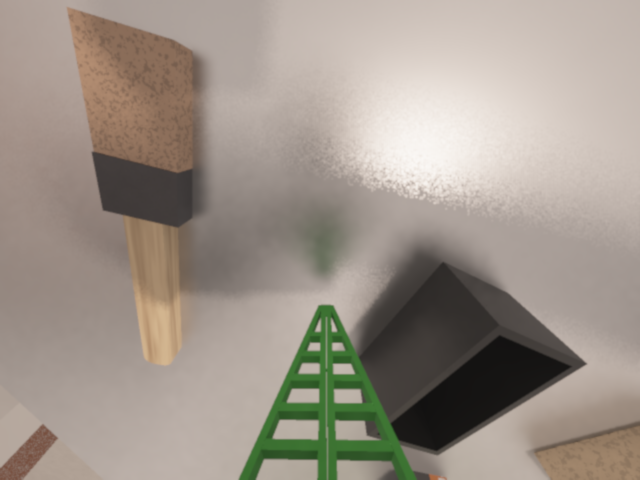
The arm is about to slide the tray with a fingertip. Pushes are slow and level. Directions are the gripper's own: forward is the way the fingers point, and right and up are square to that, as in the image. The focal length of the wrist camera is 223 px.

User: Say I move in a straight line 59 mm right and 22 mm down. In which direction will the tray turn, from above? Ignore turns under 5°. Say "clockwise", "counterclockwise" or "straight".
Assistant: clockwise
